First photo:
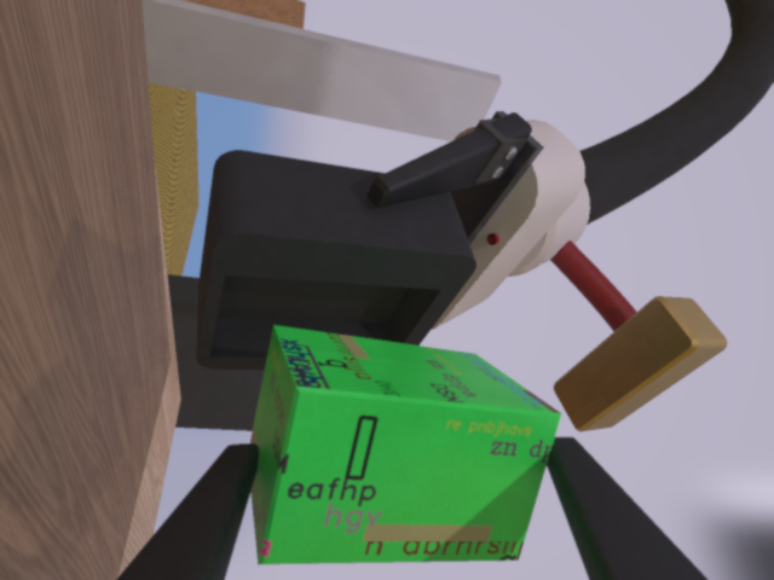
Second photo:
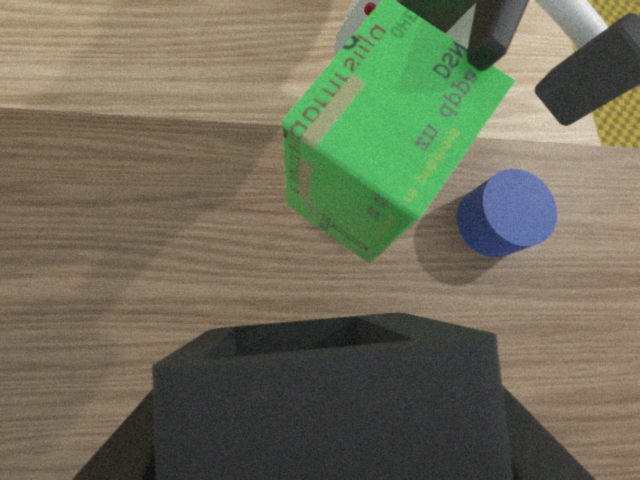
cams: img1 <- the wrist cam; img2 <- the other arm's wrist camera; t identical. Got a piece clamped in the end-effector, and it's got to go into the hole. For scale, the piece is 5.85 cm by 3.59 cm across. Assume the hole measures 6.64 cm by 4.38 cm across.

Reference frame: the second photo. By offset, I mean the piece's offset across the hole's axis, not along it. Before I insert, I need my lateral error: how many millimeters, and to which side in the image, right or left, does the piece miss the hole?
11.9 mm, right
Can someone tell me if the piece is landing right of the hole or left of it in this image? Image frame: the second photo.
It's landing right of it.
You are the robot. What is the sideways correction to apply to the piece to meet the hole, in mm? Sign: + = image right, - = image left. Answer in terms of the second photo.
-11.9 mm
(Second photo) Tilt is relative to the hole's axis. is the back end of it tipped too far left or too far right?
right
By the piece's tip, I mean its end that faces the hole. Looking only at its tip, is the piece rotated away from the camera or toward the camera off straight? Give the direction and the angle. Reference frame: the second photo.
Toward the camera, 10°
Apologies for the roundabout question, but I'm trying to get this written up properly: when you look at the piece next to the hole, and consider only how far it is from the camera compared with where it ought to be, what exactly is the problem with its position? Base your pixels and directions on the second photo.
It's too close to the camera
